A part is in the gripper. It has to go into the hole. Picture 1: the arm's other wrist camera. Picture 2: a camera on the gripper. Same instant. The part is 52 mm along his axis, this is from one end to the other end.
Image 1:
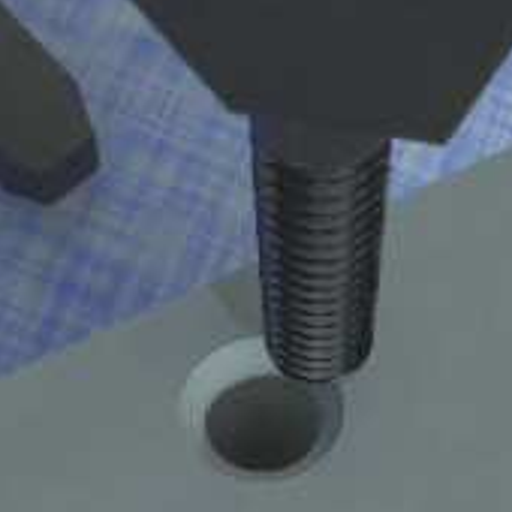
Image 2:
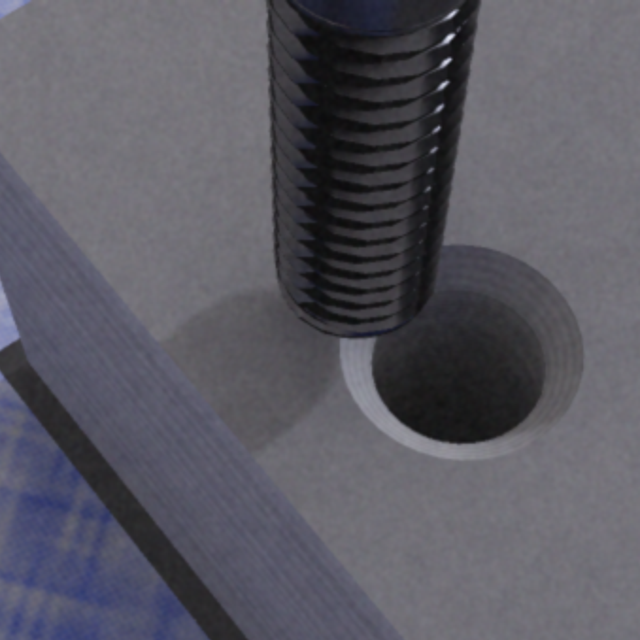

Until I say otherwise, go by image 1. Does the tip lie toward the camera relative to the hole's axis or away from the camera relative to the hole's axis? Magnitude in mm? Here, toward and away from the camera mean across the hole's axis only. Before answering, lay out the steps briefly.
Image 1: tip at [318, 341], hole at [262, 408]
Image 2: tip at [355, 271], hole at [461, 349]
Let g be the gap along the axis, d the offset away from image 1's camera, and s the offset to the right in image 1
s ≈ 5.3 mm
In image 1 it looks 5.5 mm out along the axis: 0.51 g + 0.86 d - 0.05 s = 5.5
In image 2 it looks 3.3 mm out along the axis: 0.5 g - 0.33 d + 0.8 s = 3.3
Solving: g = 1.8 mm, d = 5.6 mm
=> away, 5.6 mm
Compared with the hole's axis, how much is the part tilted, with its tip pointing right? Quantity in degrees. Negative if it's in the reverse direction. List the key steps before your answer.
Tip at [318, 341]
20 mm back along its center line: [320, 181]
If it were straight, that would be at [320, 181]
The difference has a component of 0.1 px left
At about 13.93 px/mm, that's 0.1 / 13.93 = 0.0 mm
Its tail end leans asin(0.0 / 20) = 0° that way
=> 0
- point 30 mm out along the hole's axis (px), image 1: [240, 160]
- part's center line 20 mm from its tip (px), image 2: [370, 43]
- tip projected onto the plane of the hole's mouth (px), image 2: [354, 288]
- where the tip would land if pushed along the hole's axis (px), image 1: [318, 353]
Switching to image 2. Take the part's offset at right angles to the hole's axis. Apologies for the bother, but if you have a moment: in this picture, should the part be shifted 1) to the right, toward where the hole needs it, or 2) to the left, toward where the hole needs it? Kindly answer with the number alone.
1
